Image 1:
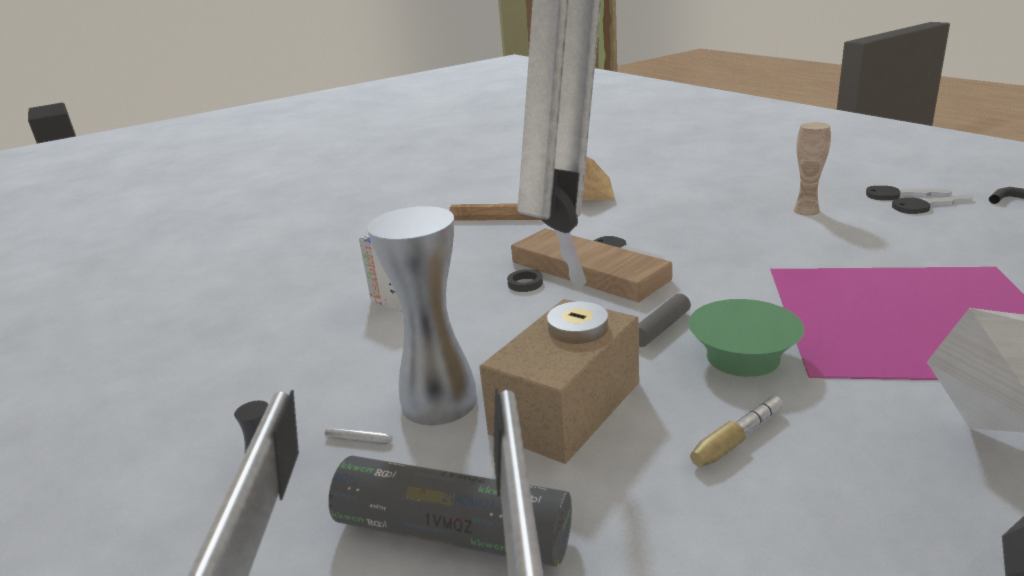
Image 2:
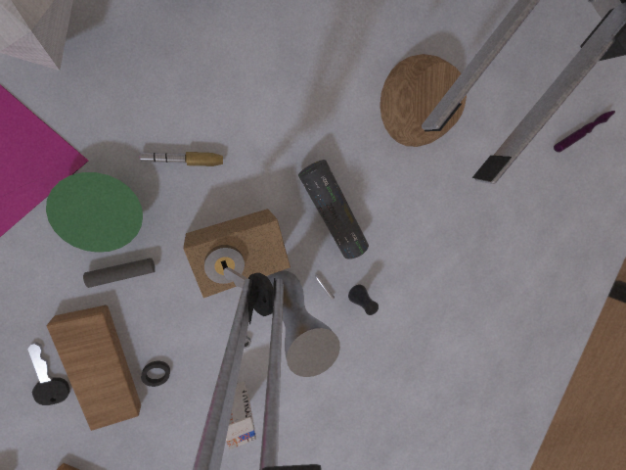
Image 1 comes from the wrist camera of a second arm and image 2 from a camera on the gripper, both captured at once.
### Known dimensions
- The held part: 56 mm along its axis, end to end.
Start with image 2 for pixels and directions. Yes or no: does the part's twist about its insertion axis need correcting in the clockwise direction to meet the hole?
No
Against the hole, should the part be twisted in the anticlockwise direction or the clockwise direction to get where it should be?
anticlockwise
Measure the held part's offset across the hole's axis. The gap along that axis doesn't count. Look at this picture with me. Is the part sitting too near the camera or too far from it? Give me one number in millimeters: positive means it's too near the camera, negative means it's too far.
+2 mm
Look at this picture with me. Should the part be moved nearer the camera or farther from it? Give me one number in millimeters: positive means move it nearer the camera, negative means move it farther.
-2 mm
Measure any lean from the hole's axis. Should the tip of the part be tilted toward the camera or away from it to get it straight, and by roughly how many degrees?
Toward the camera, 3°
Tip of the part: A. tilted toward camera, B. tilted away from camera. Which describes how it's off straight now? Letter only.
B
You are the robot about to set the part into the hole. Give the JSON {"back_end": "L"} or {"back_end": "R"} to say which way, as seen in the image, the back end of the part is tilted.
{"back_end": "R"}
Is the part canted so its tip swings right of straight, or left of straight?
Left
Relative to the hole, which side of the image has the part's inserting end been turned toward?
Left
